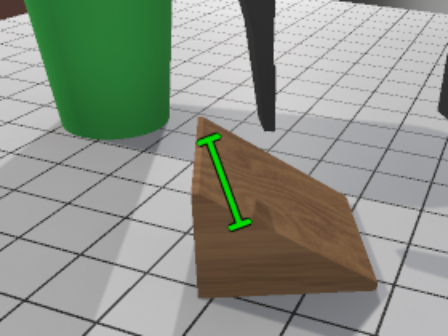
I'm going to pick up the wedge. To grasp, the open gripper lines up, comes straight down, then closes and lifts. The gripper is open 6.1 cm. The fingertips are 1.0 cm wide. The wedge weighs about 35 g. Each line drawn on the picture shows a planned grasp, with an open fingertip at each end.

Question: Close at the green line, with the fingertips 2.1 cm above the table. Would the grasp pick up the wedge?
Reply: No
